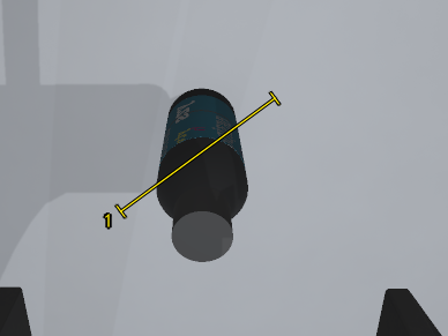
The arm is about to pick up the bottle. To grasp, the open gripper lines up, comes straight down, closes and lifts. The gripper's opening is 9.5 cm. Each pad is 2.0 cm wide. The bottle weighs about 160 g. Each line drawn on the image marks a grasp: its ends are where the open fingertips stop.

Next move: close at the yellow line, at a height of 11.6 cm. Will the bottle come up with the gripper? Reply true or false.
false
